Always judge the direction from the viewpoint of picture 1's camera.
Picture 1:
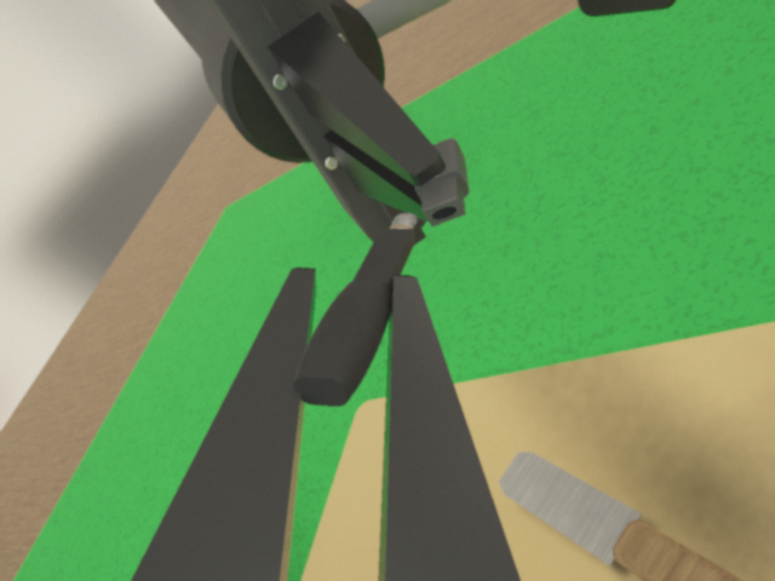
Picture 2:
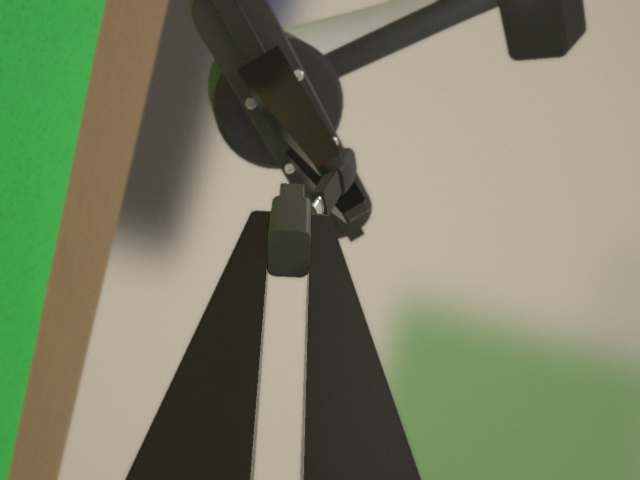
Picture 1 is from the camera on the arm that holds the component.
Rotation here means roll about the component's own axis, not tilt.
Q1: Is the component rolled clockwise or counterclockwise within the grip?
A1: Counterclockwise
